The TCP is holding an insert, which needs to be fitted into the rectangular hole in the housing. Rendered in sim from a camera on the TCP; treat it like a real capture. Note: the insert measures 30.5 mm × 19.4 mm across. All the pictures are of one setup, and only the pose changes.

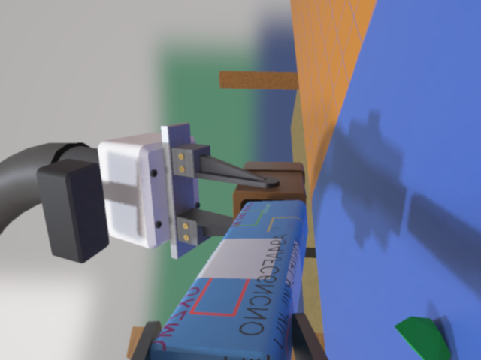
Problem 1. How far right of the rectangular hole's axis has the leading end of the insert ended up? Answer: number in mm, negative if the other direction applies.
3.8
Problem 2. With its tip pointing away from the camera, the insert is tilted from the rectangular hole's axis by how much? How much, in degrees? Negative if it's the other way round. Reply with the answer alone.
-0.6
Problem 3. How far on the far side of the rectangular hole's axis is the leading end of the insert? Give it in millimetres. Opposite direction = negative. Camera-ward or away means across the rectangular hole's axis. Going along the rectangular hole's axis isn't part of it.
-4.7
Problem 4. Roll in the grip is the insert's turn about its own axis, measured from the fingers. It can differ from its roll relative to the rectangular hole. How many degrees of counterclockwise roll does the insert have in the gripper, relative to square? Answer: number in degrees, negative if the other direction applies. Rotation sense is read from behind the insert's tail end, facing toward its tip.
5.9
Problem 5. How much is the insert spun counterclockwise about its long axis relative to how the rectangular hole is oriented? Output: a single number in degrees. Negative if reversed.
6.0
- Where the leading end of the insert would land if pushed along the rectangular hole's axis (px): (276, 209)
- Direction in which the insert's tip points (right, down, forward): [0.24, -0.27, 0.93]

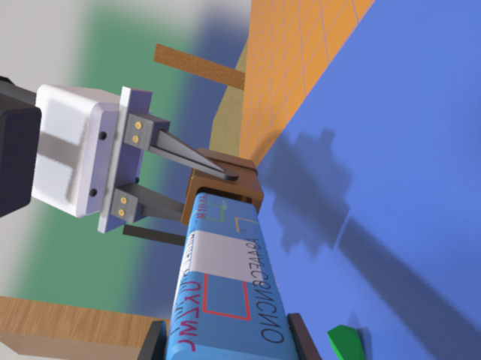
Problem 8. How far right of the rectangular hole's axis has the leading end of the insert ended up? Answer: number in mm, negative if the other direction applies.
0.0
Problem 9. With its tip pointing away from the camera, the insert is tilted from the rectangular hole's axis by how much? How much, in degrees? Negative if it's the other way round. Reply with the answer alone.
0.2
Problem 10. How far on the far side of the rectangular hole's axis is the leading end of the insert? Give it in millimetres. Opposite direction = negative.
-0.1
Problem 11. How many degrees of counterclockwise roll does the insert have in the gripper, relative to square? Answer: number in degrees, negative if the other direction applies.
-16.5
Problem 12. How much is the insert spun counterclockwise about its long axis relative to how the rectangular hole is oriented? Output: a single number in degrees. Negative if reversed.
0.0
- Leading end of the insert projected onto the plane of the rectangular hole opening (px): (222, 208)
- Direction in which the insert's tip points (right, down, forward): [-0.07, -0.29, 0.96]
